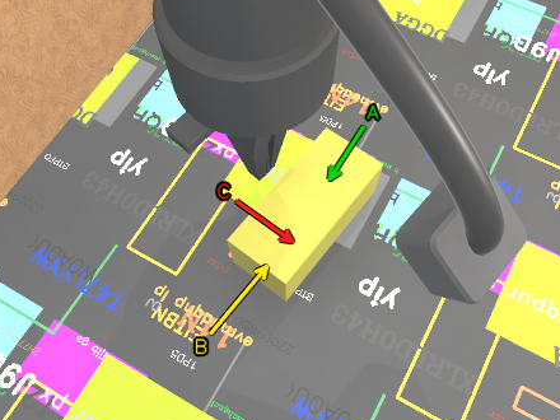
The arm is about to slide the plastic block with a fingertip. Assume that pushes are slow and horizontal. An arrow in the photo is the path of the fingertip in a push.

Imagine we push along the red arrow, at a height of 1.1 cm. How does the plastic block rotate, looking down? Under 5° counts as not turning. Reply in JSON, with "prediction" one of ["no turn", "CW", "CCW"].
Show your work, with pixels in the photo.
The push goes from (237, 201) to (291, 241).
In the photo, it goes mostly right.
The center of mass is at (306, 214). Projected to the push's height, it's at (305, 218).
The push's line passes below the center of mass.
Pushing right, below the center of mass, turns it counterclockwise.
Answer: {"prediction": "CCW"}
